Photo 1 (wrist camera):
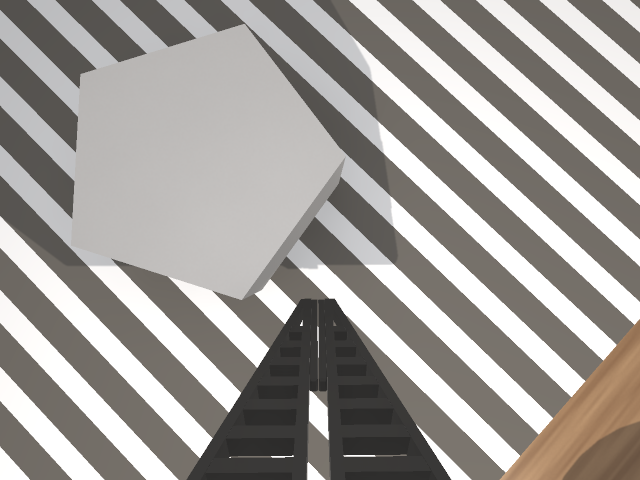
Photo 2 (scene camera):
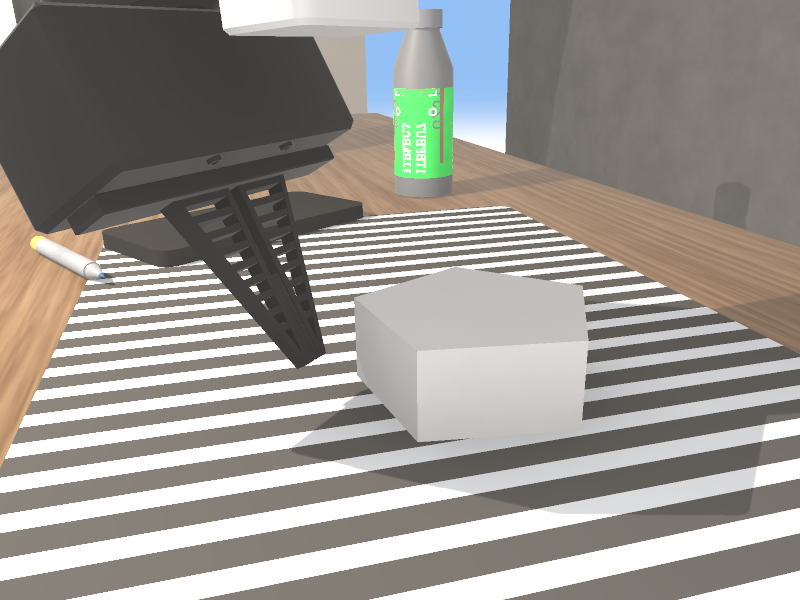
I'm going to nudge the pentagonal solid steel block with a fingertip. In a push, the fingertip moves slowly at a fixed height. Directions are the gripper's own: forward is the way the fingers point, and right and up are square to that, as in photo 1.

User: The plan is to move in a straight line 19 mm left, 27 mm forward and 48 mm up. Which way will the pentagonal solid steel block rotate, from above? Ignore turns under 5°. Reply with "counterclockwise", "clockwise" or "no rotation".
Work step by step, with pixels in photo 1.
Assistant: The push goes from [317, 304] to [263, 145].
In photo 1, it goes mostly up.
The center of mass is at [215, 172].
The push's line passes right of the center of mass.
Pushing up, right of the center of mass, turns it counterclockwise.
Answer: counterclockwise
